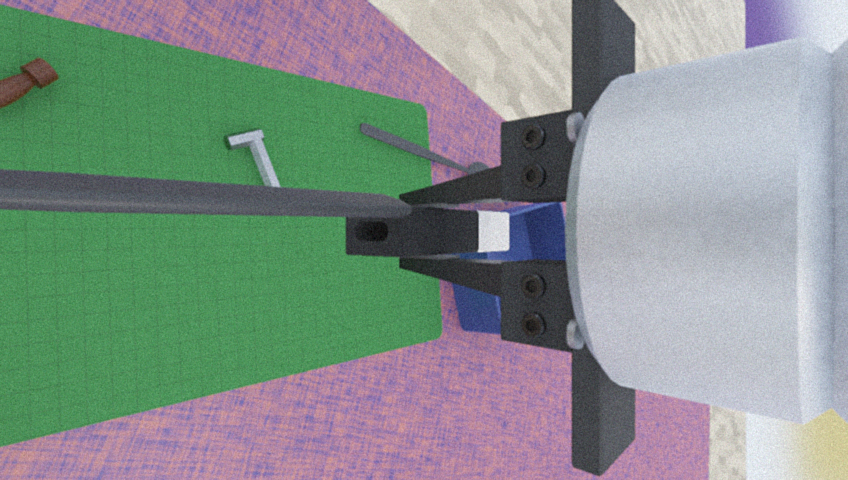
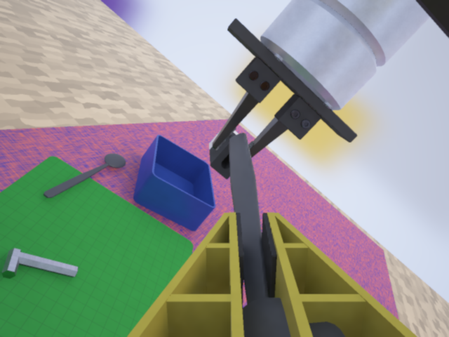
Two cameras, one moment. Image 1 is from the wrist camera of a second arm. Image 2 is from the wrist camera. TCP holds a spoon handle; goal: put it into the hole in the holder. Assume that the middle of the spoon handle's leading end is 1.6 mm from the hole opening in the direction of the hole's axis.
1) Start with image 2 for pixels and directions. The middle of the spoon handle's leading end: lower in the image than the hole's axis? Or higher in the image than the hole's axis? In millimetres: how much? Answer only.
higher, 13.0 mm
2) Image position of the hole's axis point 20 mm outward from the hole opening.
[232, 170]
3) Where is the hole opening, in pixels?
[229, 159]
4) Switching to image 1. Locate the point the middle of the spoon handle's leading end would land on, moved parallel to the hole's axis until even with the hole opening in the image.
[408, 206]
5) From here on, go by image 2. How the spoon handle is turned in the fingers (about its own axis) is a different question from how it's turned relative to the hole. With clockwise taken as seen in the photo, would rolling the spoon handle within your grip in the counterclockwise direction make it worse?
Yes
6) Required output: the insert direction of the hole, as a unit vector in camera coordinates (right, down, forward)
[-0.06, -0.26, 0.96]
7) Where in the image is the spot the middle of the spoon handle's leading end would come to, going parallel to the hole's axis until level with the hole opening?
[237, 135]
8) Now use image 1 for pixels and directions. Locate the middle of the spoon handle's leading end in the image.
[403, 206]
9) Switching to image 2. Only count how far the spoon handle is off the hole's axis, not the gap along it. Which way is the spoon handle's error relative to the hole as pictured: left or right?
Right
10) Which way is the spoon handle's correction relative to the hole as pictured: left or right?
Left
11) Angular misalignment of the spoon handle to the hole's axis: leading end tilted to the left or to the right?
right
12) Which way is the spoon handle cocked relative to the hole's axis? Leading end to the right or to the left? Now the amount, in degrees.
right, 3°
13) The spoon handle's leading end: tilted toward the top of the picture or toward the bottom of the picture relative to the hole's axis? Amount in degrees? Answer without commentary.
up, 4°
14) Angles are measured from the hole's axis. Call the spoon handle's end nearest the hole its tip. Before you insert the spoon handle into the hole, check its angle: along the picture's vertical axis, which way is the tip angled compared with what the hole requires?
Up
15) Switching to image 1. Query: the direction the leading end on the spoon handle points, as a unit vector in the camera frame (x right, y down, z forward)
[0.70, -0.01, 0.72]
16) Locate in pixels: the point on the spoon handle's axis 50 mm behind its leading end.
[169, 196]
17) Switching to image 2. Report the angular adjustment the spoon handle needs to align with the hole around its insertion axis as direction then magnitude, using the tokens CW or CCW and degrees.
CCW 24
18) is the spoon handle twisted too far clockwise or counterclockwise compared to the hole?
clockwise
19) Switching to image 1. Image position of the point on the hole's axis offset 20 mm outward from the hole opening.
[305, 231]
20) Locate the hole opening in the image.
[371, 231]
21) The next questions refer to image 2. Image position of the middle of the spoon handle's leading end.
[237, 136]
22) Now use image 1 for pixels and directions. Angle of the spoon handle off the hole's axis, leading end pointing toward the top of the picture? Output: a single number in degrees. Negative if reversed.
1
